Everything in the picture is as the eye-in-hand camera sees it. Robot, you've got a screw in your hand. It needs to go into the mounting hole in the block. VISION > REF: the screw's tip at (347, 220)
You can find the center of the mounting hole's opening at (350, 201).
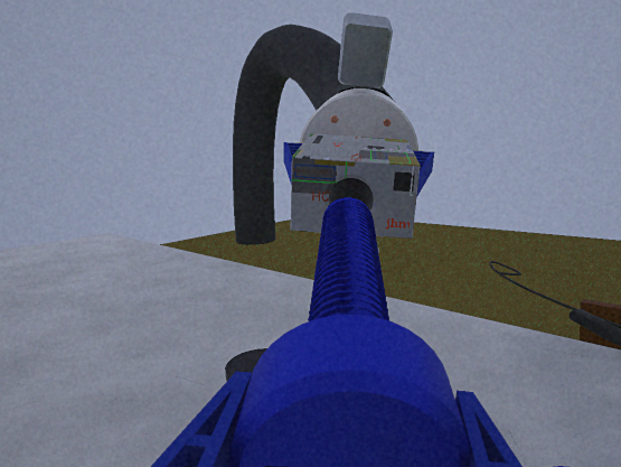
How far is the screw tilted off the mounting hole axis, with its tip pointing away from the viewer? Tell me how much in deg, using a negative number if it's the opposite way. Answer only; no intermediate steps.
-1
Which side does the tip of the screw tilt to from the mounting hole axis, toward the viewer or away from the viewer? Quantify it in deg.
toward, 1 deg
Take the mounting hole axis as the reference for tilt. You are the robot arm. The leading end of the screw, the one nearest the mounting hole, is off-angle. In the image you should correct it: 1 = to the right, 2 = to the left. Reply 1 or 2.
1
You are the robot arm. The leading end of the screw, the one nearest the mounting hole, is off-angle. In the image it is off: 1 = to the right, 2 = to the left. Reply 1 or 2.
2
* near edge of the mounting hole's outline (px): (353, 179)
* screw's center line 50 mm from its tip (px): (348, 283)
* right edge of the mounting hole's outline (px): (373, 204)
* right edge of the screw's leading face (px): (370, 223)
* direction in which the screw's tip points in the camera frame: [-0.01, -0.32, 0.95]
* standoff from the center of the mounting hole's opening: 26.2 mm
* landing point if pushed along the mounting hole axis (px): (350, 200)
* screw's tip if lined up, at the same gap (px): (348, 220)
